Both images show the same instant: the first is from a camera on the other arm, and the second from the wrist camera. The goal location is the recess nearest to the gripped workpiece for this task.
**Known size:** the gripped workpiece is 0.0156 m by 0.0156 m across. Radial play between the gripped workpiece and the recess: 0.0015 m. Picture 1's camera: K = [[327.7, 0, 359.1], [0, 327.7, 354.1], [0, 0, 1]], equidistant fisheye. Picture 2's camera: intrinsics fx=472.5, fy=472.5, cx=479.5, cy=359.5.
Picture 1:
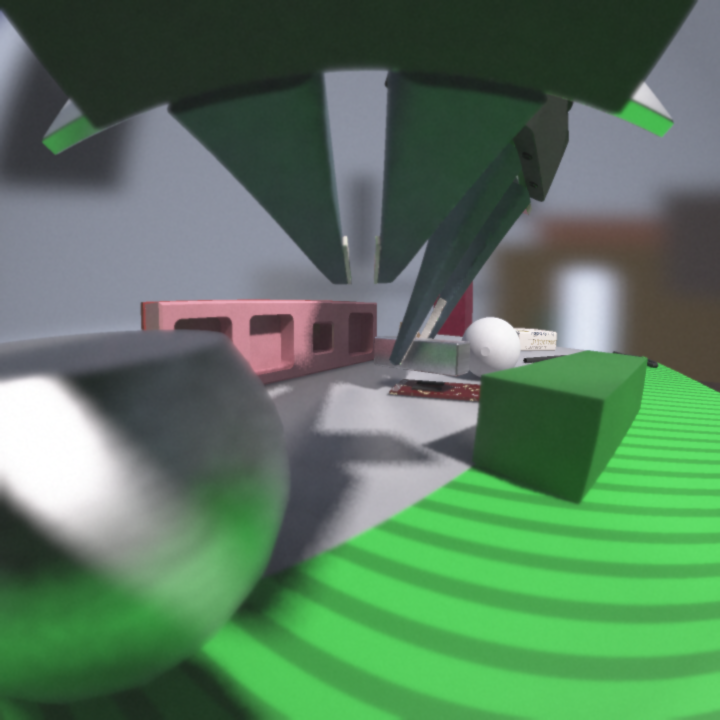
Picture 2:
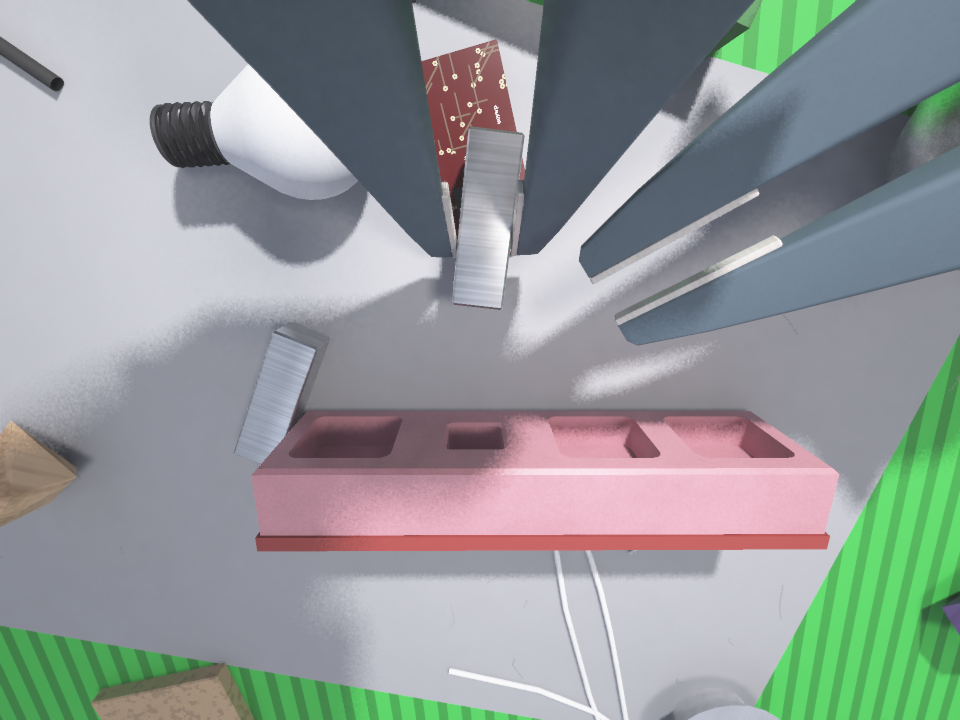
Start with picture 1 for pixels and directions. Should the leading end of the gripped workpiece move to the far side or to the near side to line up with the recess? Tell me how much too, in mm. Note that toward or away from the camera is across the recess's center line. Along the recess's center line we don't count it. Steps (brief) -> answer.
Picture 1: tip at (382, 350), recess at (323, 337)
Picture 2: tip at (477, 303), recess at (475, 435)
Let g be the gap along the axis, d the offset away from picture 1's camera, and s the offset downward in picture 1
s ≈ 4.4 mm
In picture 1 it looks 33.0 mm out along the axis: 0.75 g + 0.66 d - 0.01 s = 33.0
In picture 2 it looks 0.4 mm across the axis (right is positive): -0.99 d + 0.13 s = 0.4
Solving: g = 43.9 mm, d = 0.2 mm
So: 0.2 mm to the near side
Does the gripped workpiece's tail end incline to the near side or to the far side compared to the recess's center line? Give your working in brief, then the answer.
Tip at (382, 350)
30 mm back along its center line: (429, 354)
If it were straight, that would be at (431, 354)
The difference has a component of 2.4 px to the near side
At about 0.74 px/mm, that's 2.4 / 0.74 = 3.2 mm
Its tail end leans asin(3.2 / 30) = 6° that way, so its tip points to the far side
So: Near side
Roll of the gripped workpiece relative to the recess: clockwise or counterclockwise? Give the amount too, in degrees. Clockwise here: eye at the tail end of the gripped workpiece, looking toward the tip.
1 degree clockwise
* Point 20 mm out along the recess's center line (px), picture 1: (348, 339)
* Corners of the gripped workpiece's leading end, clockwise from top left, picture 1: (374, 338), (390, 336), (389, 361), (374, 363)
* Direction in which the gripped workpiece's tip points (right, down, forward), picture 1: [-0.75, -0.09, 0.65]
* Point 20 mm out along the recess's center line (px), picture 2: (475, 378)
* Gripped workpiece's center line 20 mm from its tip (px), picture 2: (484, 238)
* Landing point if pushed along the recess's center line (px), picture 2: (476, 429)
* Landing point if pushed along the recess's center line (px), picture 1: (323, 344)
